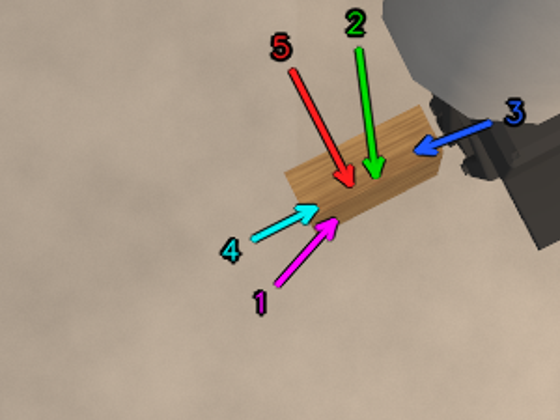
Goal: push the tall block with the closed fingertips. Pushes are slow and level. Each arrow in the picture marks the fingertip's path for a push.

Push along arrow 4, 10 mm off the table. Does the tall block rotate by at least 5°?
No.

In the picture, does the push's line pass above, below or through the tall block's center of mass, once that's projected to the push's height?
Through it

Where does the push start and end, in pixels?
From (254, 238) to (314, 208)
